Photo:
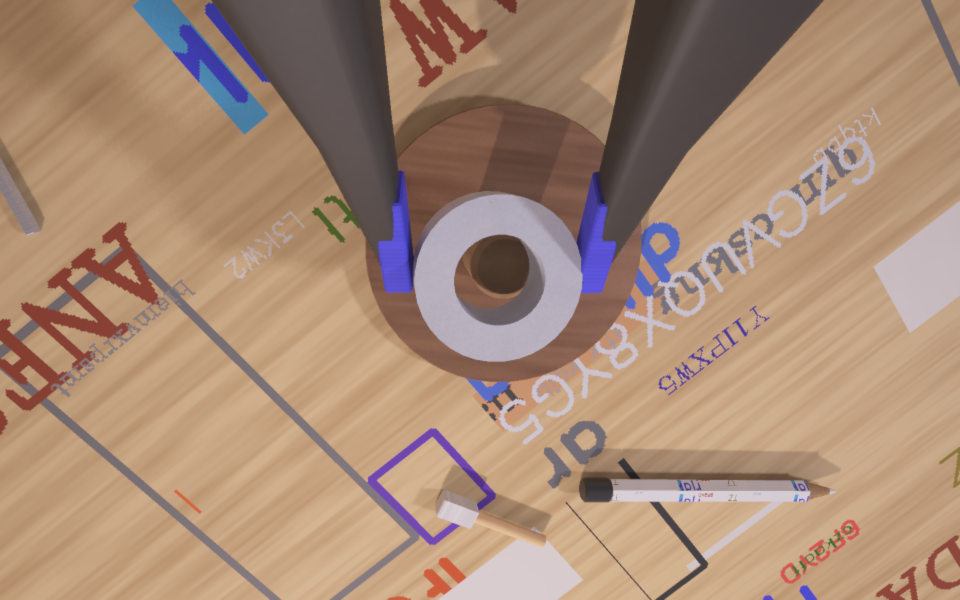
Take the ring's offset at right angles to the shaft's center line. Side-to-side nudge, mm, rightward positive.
6 mm

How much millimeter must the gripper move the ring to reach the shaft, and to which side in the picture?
6 mm to the right

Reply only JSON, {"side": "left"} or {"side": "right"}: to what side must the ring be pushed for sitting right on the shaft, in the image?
{"side": "right"}

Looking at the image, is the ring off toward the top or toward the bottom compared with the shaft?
It's off toward the top of the image.

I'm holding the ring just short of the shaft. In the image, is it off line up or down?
up

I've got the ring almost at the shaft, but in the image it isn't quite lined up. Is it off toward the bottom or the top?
top
